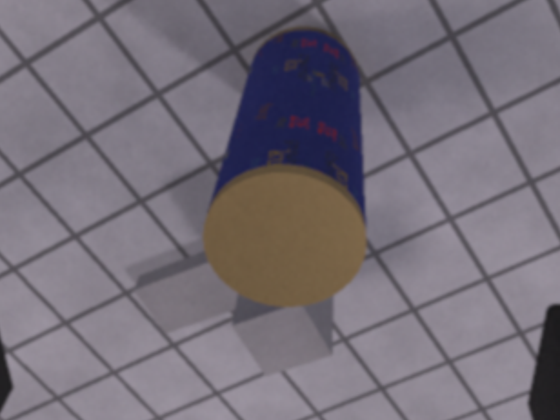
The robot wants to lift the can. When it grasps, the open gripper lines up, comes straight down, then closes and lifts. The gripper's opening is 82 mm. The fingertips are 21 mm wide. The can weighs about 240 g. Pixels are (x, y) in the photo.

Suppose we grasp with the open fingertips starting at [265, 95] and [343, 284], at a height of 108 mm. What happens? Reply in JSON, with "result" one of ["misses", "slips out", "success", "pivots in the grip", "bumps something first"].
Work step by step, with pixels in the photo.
Way in: clear.
The fingers overlap it by 26 mm from their tips.
Width at the pads: 52 mm
Once gripped, the pads press on it head-on.
Weight: about 240 g
Center of mass: [296, 144], 7 mm horizontally from the middle of where it's gripped
The pads can hold that.
Answer: {"result": "success"}
